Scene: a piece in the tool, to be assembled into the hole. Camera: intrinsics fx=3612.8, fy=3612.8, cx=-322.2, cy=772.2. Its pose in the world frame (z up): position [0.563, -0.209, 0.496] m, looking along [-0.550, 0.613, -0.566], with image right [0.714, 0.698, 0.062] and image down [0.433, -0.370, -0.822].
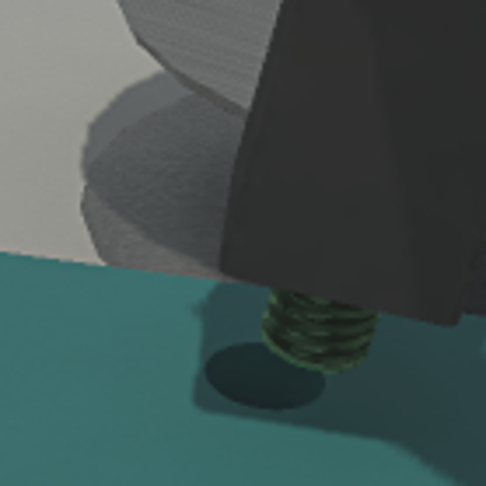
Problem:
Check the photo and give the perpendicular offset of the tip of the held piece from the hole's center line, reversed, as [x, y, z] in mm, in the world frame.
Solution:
[-3.7, -0.9, 0.1]
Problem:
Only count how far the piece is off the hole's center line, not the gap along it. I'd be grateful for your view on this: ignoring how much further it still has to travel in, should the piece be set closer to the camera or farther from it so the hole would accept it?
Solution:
farther
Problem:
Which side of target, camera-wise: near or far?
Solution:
Near.
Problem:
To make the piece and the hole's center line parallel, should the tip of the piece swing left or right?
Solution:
right
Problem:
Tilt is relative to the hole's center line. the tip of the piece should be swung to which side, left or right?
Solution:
right
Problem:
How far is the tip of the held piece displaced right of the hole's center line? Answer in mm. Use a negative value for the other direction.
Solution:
+3.6
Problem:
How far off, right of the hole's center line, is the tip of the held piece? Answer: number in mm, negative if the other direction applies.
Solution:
+3.6
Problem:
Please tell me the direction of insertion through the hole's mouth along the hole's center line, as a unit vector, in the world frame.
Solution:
[-0.05, 0.08, -1.00]
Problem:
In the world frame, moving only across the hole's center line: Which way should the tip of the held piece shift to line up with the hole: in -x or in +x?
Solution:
-x
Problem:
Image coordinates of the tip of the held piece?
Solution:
(312, 343)
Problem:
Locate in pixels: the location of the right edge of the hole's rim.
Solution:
(324, 385)
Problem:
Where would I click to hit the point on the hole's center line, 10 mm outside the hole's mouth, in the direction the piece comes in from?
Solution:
(281, 280)
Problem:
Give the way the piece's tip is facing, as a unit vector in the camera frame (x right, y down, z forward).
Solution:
[-0.15, 0.76, 0.63]
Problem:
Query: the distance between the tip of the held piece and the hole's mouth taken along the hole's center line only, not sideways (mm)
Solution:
4.8 mm
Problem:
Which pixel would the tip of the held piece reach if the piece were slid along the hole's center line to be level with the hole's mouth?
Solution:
(303, 389)
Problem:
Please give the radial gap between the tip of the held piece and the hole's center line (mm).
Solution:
3.8 mm
